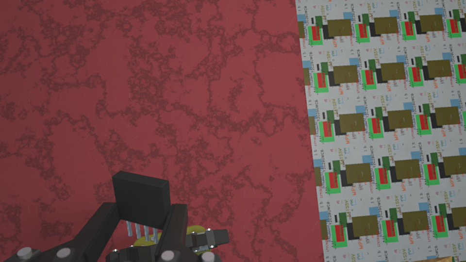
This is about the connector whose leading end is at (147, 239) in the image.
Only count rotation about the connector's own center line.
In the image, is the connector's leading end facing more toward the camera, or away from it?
Away
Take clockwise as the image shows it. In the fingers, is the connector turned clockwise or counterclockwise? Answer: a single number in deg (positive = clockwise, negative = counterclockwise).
17.3
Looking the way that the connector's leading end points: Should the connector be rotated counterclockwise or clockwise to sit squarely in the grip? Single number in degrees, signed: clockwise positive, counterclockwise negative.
-17.3
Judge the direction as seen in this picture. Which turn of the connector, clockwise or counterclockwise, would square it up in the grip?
Counterclockwise
